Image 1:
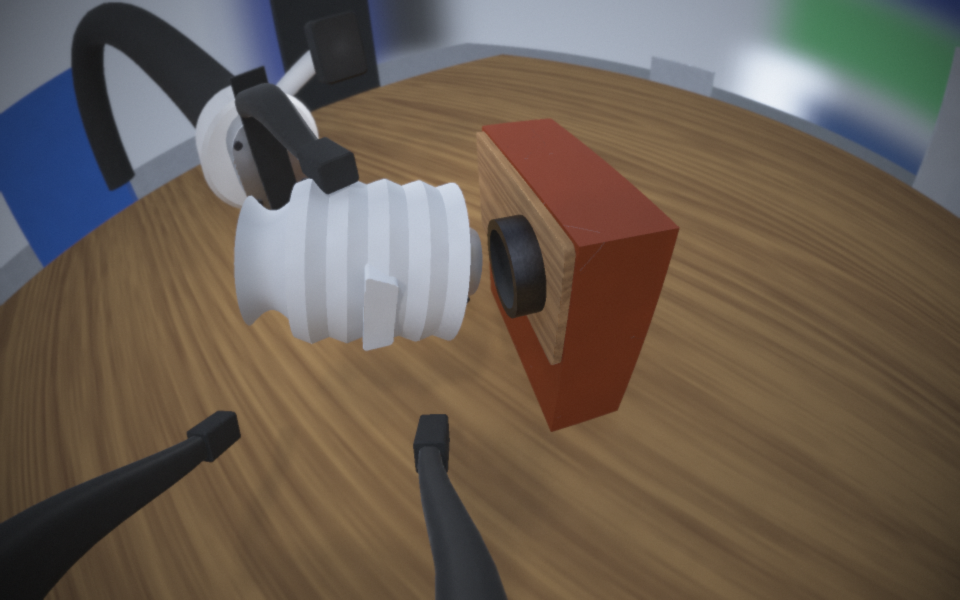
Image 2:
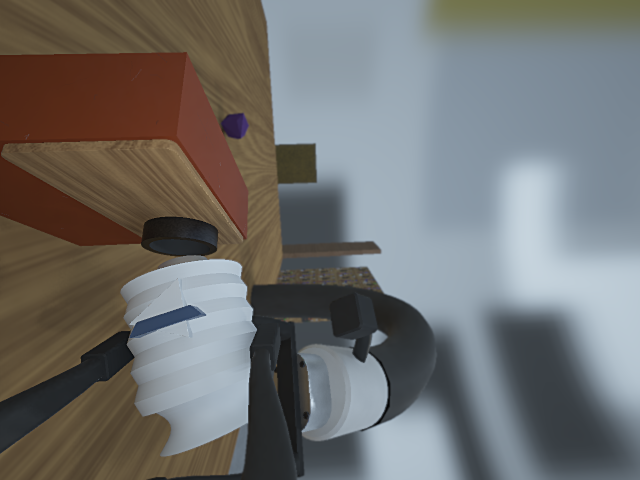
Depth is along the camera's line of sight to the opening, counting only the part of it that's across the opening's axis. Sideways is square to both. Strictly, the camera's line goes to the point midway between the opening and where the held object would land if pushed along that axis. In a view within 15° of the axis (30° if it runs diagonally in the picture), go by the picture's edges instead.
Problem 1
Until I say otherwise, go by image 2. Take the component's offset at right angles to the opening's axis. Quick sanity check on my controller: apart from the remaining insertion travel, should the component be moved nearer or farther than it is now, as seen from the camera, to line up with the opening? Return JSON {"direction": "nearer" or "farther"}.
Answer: {"direction": "farther"}
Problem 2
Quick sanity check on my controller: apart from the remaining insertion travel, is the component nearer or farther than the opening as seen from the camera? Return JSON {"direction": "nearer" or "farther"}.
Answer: {"direction": "nearer"}
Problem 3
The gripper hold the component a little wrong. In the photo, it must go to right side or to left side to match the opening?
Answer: Left side
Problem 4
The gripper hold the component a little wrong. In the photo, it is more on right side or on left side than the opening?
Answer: Right side
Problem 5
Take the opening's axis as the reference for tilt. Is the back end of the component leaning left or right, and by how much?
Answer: Right, 14°
